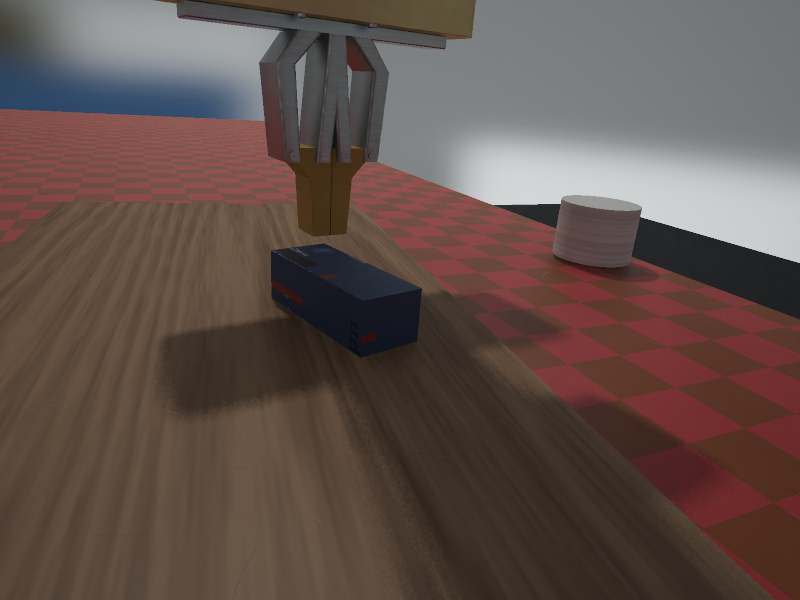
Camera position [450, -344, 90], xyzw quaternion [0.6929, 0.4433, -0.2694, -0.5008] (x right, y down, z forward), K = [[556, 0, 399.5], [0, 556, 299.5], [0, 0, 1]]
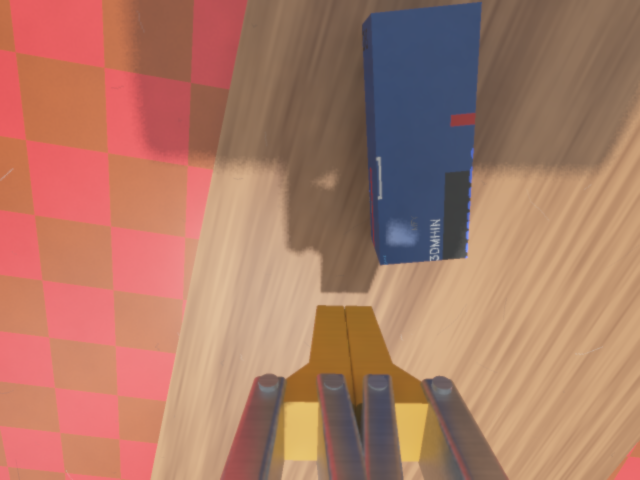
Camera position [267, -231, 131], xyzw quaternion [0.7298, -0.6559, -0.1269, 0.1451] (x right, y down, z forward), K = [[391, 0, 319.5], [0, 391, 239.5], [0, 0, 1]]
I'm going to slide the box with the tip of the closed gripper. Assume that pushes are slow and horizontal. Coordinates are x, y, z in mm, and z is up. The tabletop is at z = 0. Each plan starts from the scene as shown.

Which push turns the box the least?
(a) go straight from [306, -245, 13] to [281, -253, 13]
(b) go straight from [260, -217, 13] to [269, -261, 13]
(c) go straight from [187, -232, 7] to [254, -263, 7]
(a)
